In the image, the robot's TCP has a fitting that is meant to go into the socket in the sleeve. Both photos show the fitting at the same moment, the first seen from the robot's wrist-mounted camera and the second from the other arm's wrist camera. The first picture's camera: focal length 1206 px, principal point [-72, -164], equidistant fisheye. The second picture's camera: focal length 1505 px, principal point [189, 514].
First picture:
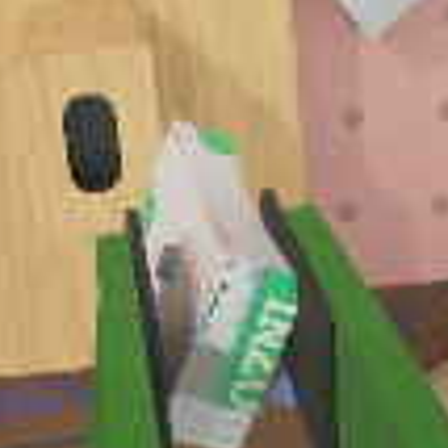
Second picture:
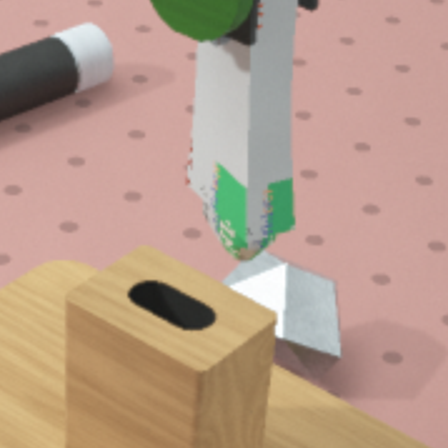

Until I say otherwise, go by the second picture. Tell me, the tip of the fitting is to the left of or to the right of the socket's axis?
right

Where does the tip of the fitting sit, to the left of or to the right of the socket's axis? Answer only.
right

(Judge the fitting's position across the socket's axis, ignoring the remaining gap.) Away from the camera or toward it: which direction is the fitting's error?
Away from the camera.

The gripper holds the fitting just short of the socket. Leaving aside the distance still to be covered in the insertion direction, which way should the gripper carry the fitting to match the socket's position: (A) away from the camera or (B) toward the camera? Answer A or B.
B

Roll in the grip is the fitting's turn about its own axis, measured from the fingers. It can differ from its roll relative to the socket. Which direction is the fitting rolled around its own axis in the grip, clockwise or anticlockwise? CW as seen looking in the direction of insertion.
clockwise

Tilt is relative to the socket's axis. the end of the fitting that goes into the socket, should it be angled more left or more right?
left

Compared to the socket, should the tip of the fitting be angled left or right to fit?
Left.

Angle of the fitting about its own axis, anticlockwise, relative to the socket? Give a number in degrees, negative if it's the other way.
-24

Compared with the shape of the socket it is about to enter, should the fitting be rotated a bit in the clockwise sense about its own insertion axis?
No
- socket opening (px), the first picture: [92, 144]
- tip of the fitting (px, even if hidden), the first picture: [173, 178]
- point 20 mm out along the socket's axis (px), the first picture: [97, 192]
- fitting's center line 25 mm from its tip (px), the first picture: [191, 233]
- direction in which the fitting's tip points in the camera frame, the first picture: [0.10, -0.01, 0.99]
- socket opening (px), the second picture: [171, 305]
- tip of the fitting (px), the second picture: [238, 249]
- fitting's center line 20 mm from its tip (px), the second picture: [241, 139]
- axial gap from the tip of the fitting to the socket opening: 7.5 mm
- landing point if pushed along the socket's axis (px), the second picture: [234, 286]
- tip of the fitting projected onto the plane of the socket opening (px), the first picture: [168, 160]

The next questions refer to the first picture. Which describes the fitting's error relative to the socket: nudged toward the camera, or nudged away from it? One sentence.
It's nudged away from the camera.

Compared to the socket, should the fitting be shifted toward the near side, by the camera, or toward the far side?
Toward the near side, 5.3 mm.
